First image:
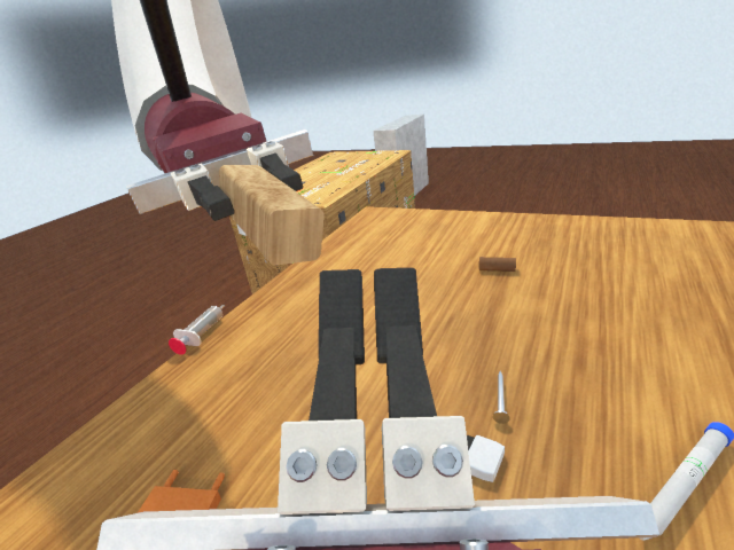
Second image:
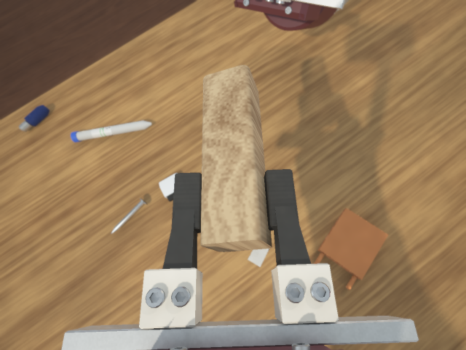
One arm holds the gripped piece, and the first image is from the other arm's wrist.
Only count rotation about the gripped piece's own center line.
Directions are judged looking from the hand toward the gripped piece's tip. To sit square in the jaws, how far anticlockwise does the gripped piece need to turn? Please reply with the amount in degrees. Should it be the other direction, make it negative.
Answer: -18
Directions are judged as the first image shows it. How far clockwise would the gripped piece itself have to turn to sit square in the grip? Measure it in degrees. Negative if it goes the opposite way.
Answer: -18
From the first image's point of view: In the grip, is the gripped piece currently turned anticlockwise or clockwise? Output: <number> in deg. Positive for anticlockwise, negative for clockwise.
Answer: -18
